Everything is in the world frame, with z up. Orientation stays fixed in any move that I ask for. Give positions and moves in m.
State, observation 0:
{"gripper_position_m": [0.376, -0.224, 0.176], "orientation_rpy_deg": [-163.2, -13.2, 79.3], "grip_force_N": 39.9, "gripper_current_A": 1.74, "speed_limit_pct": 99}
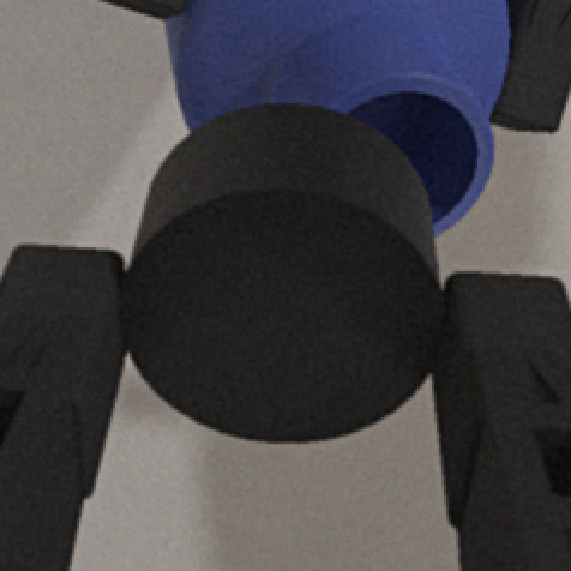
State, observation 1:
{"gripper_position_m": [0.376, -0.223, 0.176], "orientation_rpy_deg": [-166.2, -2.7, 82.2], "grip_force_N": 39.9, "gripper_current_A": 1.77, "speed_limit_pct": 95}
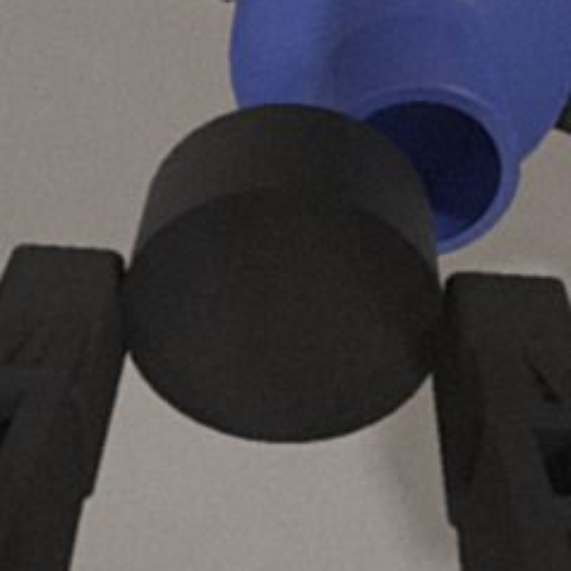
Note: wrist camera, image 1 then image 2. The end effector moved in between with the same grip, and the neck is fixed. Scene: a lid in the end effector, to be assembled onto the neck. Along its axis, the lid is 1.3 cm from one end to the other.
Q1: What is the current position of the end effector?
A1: [0.376, -0.223, 0.176]

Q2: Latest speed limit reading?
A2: 95%
